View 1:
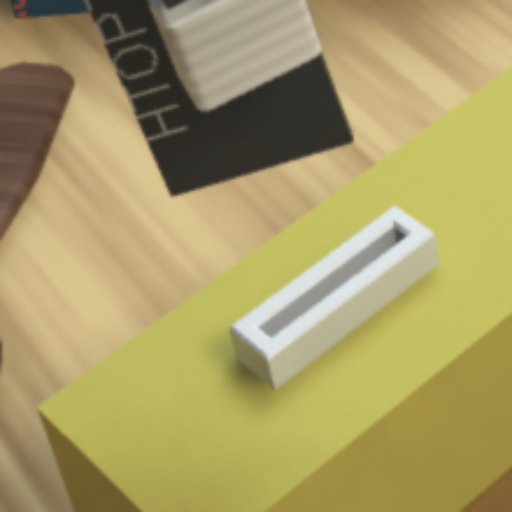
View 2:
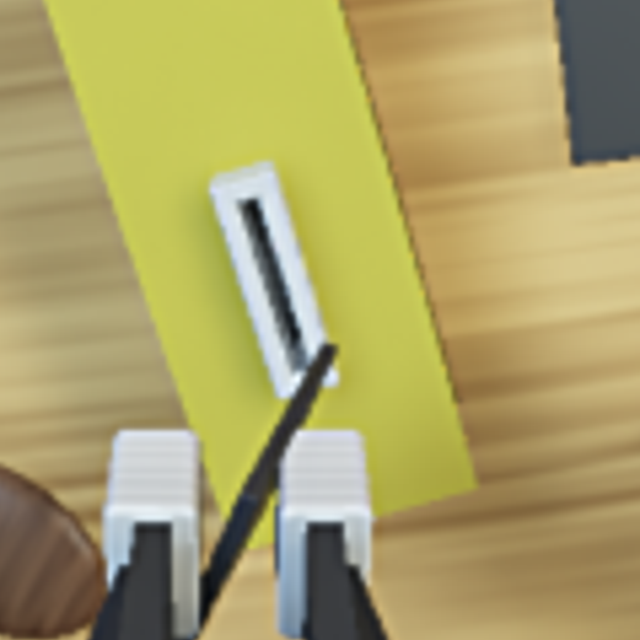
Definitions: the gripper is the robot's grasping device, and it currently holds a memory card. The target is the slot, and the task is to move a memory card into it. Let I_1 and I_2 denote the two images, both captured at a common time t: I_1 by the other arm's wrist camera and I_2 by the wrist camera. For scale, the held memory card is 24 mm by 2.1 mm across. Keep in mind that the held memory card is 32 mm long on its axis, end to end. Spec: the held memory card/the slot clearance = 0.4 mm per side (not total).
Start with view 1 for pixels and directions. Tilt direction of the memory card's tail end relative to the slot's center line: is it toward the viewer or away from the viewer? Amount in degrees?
Away, 14°
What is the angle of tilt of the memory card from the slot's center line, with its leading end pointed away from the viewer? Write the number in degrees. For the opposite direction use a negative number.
-14
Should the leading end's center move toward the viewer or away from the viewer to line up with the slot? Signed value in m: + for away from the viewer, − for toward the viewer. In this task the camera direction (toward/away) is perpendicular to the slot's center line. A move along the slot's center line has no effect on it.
0.0039
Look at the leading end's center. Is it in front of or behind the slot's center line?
In front
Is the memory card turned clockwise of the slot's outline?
Yes.
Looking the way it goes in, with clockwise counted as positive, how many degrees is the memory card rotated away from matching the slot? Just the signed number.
+38
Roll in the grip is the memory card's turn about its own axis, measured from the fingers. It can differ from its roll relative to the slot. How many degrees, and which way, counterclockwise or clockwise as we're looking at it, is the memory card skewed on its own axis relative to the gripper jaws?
20 degrees clockwise
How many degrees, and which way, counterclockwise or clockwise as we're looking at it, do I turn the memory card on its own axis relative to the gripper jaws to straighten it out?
20 degrees counterclockwise
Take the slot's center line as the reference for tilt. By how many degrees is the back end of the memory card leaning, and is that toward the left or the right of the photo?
9°, toward the left.
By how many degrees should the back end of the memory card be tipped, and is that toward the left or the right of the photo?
9°, toward the right.
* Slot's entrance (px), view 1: (333, 278)
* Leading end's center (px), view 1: (262, 166)
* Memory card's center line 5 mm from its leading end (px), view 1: (248, 133)
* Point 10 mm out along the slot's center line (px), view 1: (323, 225)
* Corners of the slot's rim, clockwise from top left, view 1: (256, 324), (393, 223), (407, 233), (270, 335)
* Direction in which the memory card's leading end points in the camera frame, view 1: [0.33, 0.86, 0.39]
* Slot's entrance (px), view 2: (275, 290)
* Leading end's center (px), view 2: (294, 425)
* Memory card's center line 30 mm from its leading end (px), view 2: (214, 575)
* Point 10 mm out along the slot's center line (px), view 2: (275, 318)
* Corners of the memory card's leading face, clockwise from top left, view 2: (323, 339), (340, 347), (268, 506), (251, 498)
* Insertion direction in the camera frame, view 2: [0.03, -0.26, 0.97]
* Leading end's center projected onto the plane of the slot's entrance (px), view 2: (292, 340)
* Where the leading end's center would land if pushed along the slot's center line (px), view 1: (292, 308)
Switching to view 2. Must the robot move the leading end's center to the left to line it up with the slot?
Yes
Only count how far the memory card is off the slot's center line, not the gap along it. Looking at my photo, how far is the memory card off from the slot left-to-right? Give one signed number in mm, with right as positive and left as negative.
+2.0 mm
